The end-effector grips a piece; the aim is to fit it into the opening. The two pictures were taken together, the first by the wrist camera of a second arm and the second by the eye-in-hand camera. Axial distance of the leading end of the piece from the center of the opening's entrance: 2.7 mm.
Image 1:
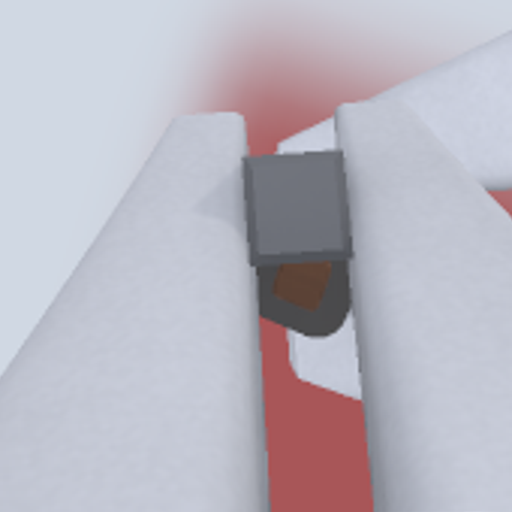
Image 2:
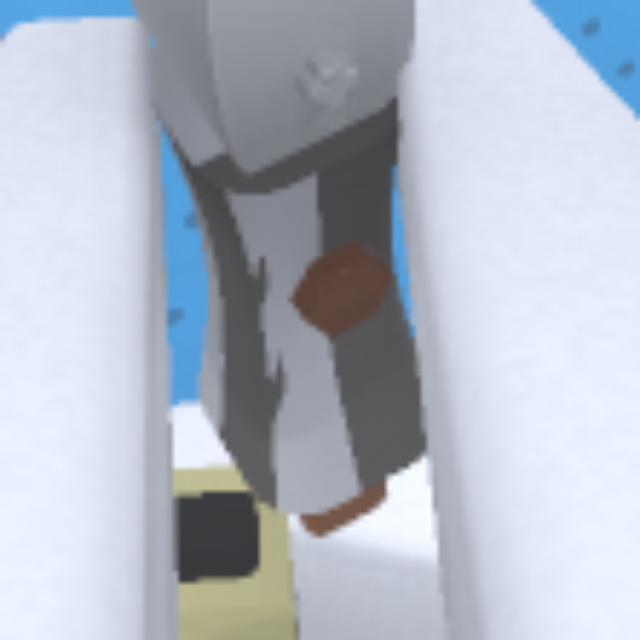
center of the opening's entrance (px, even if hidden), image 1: (296, 207)
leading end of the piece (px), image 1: (301, 279)
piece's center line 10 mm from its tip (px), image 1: (302, 270)
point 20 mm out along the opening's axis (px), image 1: (296, 206)
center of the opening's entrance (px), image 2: (211, 535)
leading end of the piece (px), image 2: (331, 490)
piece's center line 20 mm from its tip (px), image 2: (293, 222)
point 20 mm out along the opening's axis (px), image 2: (179, 266)
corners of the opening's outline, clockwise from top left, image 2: (162, 495), (256, 489), (261, 577), (164, 583)
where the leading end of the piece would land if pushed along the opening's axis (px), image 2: (334, 524)
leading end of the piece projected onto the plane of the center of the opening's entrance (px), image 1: (301, 281)
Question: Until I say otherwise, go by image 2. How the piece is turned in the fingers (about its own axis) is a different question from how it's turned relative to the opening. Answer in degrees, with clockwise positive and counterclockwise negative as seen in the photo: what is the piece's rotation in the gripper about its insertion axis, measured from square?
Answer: -25°
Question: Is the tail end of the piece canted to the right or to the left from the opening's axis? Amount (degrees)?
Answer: 2° left
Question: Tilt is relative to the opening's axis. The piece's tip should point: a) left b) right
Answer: a
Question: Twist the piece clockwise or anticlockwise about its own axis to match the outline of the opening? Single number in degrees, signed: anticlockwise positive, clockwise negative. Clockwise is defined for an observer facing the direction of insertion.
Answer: -25
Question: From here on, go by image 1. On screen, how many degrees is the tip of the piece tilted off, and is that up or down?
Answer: 2°, down
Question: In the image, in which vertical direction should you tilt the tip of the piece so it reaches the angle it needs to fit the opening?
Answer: Up
